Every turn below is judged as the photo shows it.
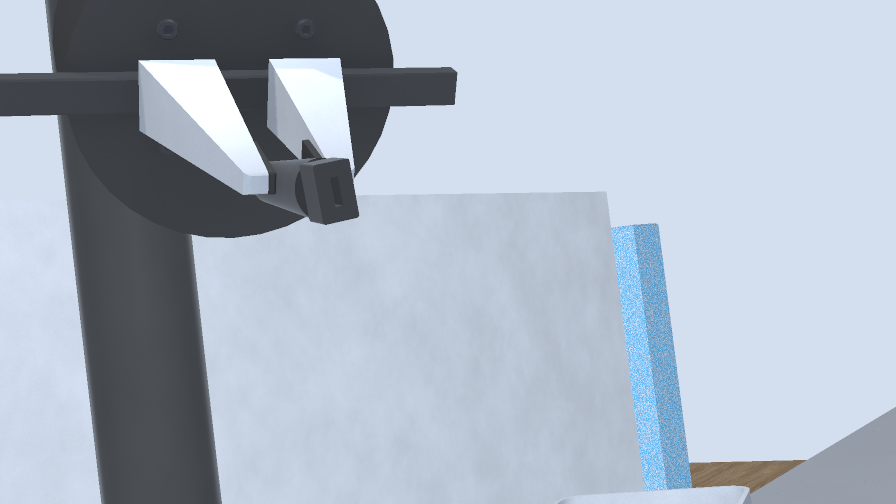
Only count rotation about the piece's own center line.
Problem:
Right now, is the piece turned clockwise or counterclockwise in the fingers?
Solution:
Counterclockwise
